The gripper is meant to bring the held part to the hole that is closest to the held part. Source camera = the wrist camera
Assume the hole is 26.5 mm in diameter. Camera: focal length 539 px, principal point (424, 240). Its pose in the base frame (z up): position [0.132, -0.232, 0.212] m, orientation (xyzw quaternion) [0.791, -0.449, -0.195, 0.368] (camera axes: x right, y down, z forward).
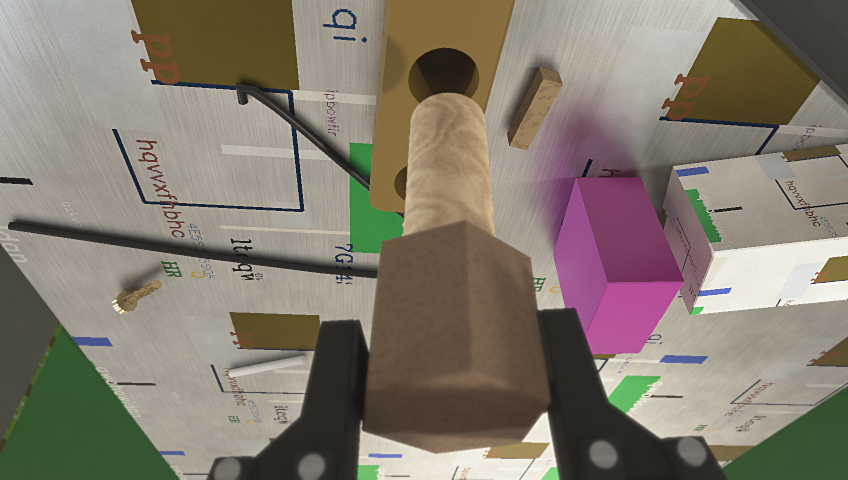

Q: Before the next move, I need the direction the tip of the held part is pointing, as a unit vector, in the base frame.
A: [0.02, -0.04, -1.00]
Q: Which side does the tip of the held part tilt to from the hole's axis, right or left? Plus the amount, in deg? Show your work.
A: Tip at (447, 125)
50 mm back along its center line: (449, 242)
If it were straight, that would be at (457, 243)
The difference has a component of 8.2 px left
At about 3.83 px/mm, that's 8.2 / 3.83 = 2.1 mm
Its back end leans asin(2.1 / 50) = 2° that way, so its tip points right
So: 2° right
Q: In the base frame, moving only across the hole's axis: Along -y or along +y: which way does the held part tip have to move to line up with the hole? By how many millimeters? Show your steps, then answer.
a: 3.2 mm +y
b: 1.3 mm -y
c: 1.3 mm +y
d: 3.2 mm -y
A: Move right ≈ -0.2 mm, along [0.60, -0.80, 0.00]
Move farther from the camera ≈ 5.6 mm, along [-0.80, -0.60, 0.00]
y: -0.2 × -0.8 + 5.6 × -0.6 = -3.2 mm
So: d
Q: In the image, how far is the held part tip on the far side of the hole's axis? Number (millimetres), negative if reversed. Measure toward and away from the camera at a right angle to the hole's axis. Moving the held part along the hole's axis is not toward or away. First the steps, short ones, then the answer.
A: Tip at (447, 125), hole at (443, 80)
Gap along the axis ≈ 34.2 mm
Pushed straight in, it lands at (443, 67)
Its miss has a component of 13.5 px closer to the camera
Scale that way ≈ 2.4 px/mm
Offset = 13.5 / 2.4 = 5.6 mm
So: -5.6
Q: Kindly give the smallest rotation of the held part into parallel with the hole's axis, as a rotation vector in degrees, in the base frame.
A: [2, 1, 0]
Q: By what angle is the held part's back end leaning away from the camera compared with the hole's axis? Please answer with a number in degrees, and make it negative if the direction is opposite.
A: -1
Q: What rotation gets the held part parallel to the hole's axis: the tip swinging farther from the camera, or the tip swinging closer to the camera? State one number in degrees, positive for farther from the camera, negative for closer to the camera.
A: -1
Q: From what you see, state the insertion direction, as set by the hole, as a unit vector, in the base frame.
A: [0.00, 0.00, -1.00]
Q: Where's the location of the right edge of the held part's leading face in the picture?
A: (485, 122)
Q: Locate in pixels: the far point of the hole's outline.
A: (446, 110)
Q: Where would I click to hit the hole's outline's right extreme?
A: (479, 77)
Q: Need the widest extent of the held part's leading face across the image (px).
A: 75
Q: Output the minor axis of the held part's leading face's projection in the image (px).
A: 61
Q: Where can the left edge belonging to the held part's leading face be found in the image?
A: (410, 127)
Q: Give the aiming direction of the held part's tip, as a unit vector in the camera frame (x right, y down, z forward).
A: [0.02, -0.75, 0.66]
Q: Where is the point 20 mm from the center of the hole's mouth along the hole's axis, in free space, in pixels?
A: (446, 113)
